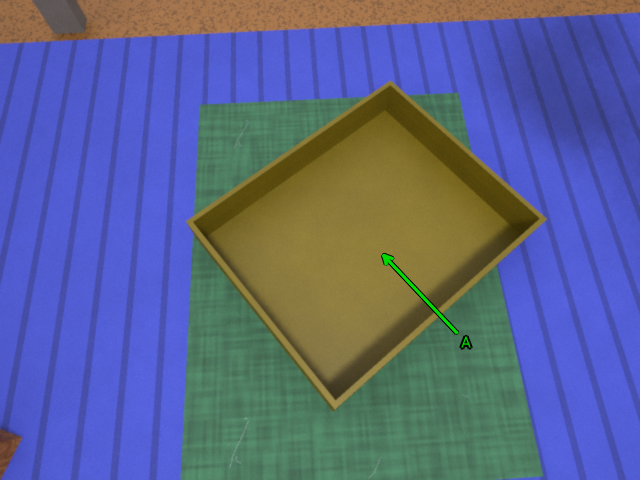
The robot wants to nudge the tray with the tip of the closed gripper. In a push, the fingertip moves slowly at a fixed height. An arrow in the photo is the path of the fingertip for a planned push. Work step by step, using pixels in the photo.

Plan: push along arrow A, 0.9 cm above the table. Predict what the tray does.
Center of mass: [363, 233]
Path: [456, 332] to [383, 255]
The line of the push goes through the center of mass.
That leaves almost no lever to turn it.
Answer: It slides along with almost no turn.
